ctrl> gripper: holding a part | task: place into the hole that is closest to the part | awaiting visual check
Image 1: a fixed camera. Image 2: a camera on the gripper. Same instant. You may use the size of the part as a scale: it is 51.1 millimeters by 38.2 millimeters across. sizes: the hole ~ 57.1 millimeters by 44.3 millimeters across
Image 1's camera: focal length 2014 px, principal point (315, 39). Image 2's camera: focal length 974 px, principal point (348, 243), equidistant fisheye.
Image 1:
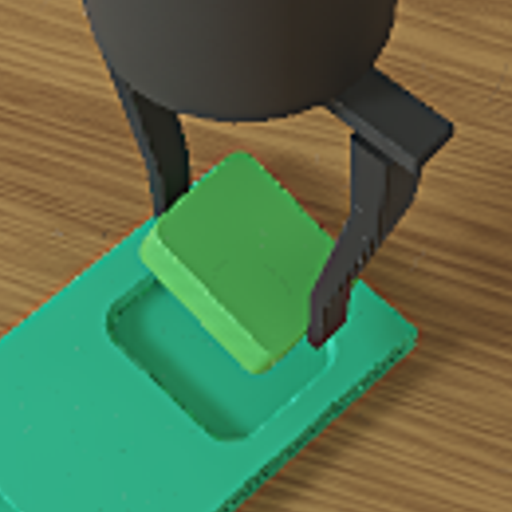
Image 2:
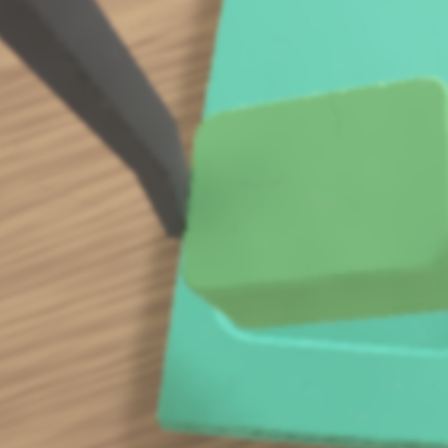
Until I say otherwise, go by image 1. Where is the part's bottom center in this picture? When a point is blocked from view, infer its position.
(239, 272)

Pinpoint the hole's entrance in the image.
(220, 336)

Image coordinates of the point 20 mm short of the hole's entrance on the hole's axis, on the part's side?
(218, 303)

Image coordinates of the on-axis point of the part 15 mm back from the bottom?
(252, 258)

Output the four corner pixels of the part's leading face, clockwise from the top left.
(135, 252), (224, 170), (342, 293), (256, 378)

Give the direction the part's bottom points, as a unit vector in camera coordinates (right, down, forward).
[-0.26, 0.37, 0.89]

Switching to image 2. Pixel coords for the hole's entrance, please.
(352, 248)

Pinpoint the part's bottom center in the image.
(351, 230)

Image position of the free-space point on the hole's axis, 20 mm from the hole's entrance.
(355, 211)

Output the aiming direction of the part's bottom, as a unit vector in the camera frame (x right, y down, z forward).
[0.32, 0.39, 0.86]

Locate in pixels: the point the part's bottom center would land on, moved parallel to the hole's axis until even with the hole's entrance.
(348, 281)

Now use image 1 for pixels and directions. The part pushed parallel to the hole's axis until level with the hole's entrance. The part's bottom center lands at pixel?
(241, 319)

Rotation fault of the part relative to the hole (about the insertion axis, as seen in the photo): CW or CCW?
CCW

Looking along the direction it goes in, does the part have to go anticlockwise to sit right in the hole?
No

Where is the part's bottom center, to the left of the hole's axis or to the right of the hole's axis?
right

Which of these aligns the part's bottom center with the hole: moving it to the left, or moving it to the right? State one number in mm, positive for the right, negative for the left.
-6.4

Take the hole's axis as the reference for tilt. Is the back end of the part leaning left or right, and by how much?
Right, 14°

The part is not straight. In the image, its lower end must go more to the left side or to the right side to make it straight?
right

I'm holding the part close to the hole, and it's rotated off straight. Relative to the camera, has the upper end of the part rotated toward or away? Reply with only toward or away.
toward

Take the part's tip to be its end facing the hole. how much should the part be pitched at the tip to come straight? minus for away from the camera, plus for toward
+15°

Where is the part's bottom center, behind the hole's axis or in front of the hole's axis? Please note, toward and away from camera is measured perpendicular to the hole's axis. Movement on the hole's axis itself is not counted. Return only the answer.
behind

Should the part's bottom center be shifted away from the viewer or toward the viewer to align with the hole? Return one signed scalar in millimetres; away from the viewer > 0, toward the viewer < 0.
-5.1
